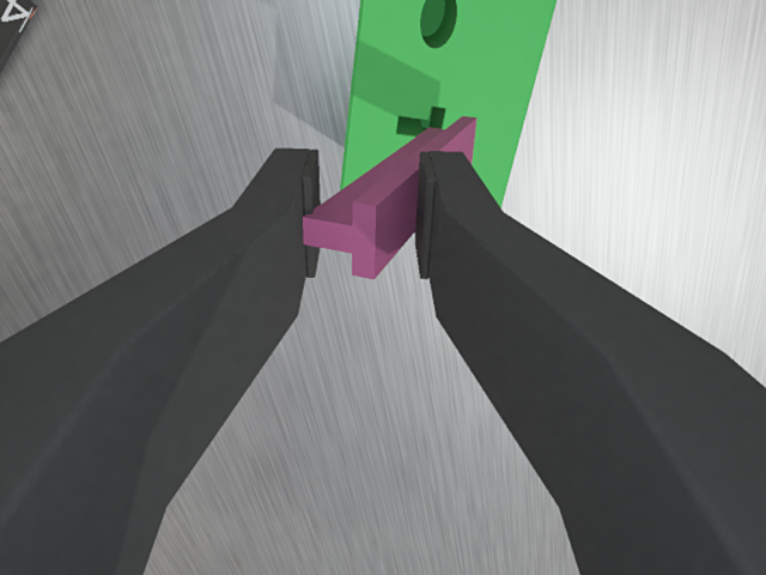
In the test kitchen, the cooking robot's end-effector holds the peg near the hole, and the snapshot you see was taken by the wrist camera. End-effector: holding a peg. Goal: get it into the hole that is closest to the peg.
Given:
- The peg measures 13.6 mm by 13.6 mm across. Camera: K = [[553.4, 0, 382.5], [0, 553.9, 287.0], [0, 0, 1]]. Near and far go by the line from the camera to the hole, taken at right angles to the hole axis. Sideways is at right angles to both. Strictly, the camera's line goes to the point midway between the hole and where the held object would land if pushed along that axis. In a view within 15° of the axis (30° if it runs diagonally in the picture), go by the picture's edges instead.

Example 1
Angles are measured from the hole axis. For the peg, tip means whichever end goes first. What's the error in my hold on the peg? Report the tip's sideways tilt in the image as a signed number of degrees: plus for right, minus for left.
19°
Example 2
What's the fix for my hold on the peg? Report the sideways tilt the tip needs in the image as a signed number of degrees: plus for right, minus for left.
-19°
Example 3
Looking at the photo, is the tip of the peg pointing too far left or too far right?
It's pointing too far right.
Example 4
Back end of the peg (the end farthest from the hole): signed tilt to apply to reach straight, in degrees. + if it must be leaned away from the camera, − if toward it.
11°
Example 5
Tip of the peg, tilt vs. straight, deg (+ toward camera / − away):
-11°
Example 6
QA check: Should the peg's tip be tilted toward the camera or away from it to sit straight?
The tip should be tilted 11° toward the camera.
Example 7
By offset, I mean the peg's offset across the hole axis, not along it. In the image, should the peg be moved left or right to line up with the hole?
Left
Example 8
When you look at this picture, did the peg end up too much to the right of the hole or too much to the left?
right
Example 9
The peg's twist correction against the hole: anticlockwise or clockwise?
The twist correction is clockwise.
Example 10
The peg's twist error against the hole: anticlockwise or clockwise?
The twist error is anticlockwise.
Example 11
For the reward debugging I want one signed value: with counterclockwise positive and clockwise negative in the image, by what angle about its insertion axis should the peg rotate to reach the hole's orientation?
-7°
